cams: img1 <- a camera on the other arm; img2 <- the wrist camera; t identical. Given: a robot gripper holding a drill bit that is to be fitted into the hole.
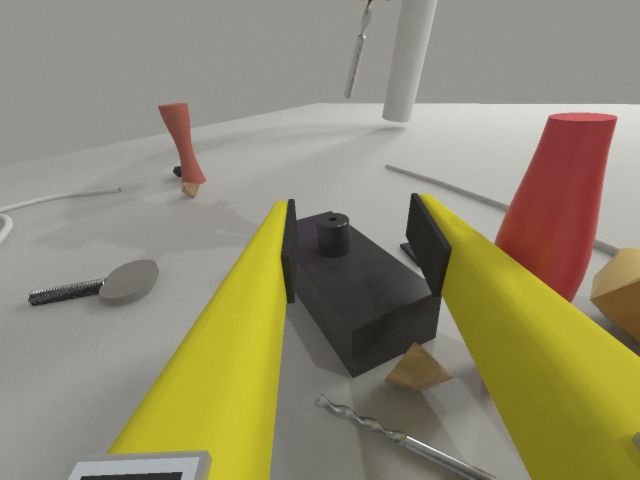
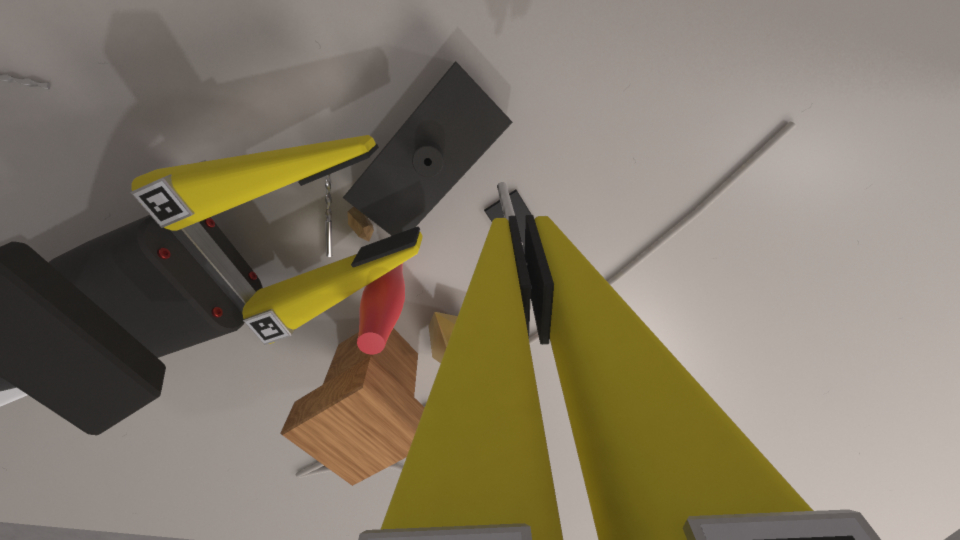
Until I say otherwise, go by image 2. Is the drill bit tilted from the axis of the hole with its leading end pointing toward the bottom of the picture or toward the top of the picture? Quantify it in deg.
16.5 deg up
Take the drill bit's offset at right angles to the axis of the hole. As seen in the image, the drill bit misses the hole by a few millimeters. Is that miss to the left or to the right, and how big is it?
To the right, 28 mm
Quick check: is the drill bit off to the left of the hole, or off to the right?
It's off to the right.
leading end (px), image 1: (347, 98)
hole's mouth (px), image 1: (332, 219)
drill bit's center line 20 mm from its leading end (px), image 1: (360, 44)
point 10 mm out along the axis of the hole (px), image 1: (331, 197)
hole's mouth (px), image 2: (427, 162)
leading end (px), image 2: (501, 185)
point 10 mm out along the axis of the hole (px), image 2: (426, 166)
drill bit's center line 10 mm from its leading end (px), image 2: (505, 201)
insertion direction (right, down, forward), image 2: [-0.08, -0.45, 0.89]
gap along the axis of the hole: 44 mm
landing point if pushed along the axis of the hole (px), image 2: (488, 160)
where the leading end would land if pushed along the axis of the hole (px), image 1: (349, 195)
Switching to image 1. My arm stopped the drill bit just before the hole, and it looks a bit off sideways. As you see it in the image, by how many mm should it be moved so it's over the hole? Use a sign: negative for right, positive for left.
+8 mm
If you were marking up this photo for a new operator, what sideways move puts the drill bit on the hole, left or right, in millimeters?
Left, 8 mm
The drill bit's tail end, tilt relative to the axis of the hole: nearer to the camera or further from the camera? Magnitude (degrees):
4.0 deg nearer
